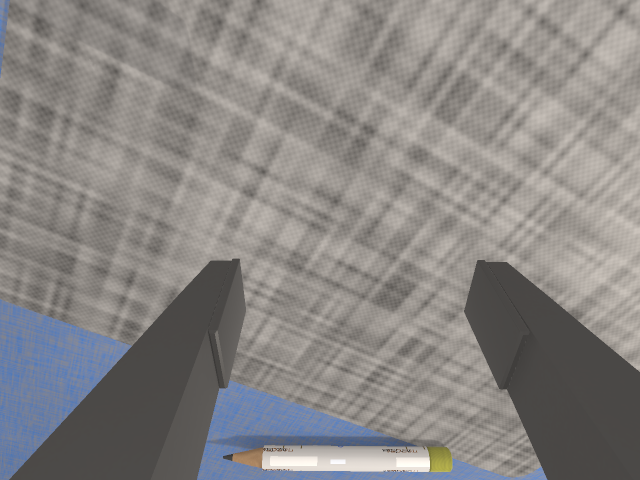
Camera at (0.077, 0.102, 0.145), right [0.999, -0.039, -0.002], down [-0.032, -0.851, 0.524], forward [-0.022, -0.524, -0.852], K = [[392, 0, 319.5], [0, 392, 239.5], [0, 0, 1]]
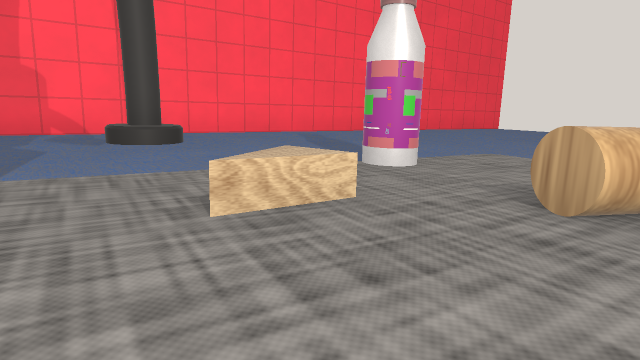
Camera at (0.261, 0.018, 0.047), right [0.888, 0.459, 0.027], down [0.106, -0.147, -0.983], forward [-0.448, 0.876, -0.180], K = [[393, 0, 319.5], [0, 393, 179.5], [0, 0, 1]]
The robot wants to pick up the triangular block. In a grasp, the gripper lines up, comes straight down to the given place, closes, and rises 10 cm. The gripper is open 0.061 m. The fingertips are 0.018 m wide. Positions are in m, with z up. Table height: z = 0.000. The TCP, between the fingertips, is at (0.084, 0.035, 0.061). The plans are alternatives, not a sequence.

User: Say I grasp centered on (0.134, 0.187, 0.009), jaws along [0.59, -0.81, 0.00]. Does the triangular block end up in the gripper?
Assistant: No

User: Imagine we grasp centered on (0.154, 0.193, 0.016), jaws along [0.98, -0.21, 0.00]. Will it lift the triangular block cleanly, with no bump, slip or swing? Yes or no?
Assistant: Yes

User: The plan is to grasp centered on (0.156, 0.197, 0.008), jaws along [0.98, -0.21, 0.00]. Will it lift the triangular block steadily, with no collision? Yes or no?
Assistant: Yes
